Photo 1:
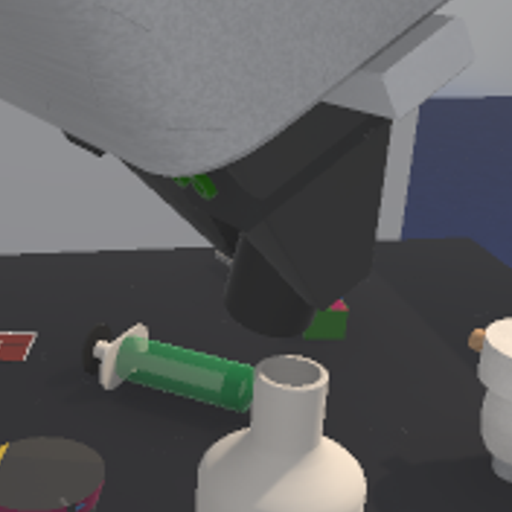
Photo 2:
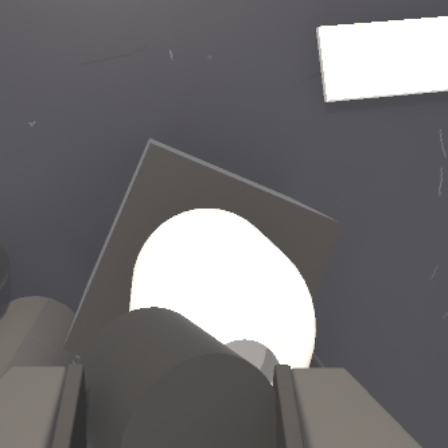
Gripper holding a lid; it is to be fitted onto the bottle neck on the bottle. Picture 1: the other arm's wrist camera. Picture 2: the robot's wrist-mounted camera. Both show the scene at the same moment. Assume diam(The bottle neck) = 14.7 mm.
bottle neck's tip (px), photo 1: [291, 371]
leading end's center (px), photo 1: [268, 305]
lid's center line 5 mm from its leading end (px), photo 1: [274, 287]
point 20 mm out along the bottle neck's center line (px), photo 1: [300, 278]
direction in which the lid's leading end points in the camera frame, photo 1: [-0.20, 0.71, 0.68]
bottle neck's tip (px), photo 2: [243, 382]
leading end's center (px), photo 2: [144, 382]
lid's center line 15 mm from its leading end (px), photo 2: [187, 431]
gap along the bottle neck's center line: 7.7 mm
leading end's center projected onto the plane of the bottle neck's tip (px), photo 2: [144, 361]
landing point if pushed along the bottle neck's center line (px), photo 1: [266, 338]

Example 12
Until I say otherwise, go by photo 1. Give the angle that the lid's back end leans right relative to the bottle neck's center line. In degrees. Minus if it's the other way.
11

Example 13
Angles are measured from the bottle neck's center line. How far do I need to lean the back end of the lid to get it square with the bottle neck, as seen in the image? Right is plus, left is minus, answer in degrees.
-11°

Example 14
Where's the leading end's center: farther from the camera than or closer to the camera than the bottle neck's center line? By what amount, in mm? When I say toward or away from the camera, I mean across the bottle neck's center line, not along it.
farther, 13.9 mm

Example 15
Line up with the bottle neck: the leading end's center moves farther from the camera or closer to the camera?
closer

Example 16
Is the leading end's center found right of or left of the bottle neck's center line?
left

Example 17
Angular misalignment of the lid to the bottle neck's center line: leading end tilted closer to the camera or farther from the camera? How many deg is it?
farther, 16 degrees

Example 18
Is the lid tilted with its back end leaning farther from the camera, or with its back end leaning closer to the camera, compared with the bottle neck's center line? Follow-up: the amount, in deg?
closer, 16 degrees

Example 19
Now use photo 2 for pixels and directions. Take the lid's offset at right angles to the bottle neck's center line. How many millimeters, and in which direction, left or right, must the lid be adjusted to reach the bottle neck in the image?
13.7 mm, right

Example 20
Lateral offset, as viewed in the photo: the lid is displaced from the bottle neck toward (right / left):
Left
